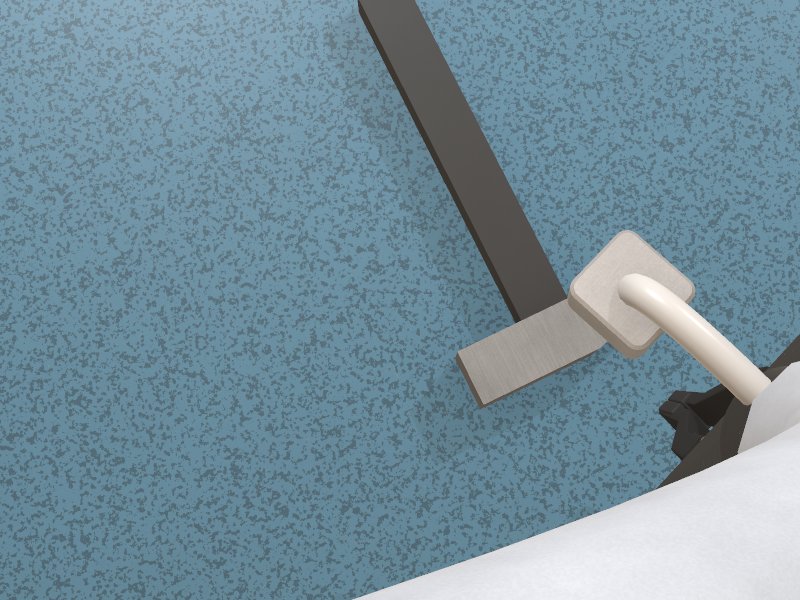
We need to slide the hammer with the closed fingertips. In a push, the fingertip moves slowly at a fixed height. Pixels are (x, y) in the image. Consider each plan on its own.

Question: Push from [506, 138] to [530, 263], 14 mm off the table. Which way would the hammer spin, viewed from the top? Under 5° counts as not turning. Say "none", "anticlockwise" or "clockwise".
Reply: anticlockwise

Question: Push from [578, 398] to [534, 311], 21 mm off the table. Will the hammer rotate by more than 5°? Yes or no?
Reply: No

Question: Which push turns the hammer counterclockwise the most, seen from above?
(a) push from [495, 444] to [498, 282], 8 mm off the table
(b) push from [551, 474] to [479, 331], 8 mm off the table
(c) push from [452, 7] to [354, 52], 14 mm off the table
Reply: (c)
